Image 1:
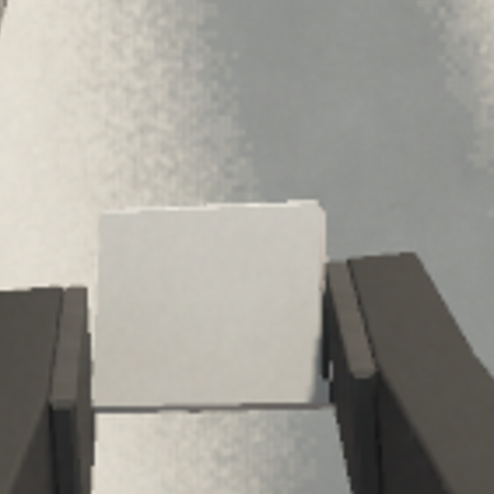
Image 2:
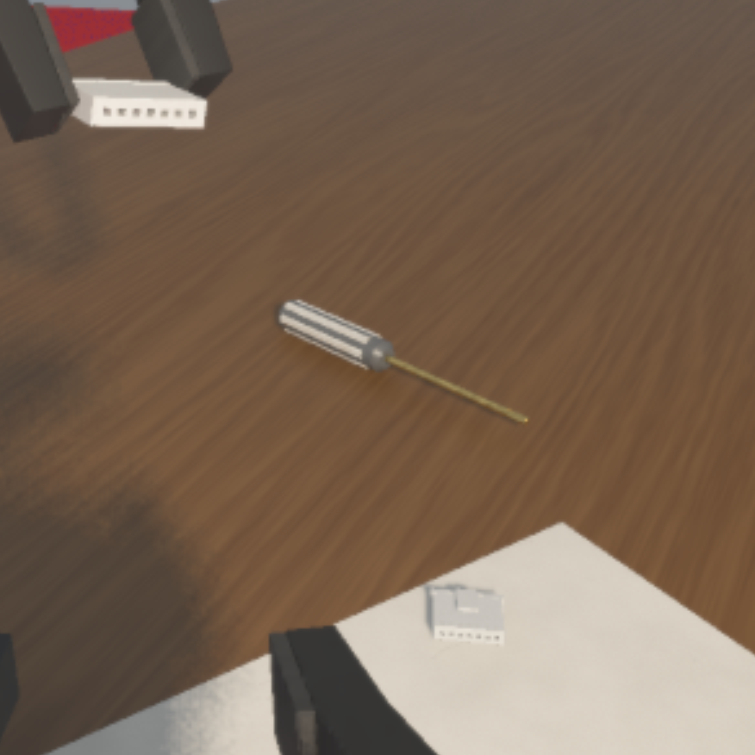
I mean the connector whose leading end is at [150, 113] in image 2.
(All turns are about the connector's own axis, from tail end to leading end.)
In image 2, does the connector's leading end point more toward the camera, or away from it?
toward
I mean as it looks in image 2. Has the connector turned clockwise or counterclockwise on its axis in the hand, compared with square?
clockwise
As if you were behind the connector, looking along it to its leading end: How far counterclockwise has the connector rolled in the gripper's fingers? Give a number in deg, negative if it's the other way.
11.8
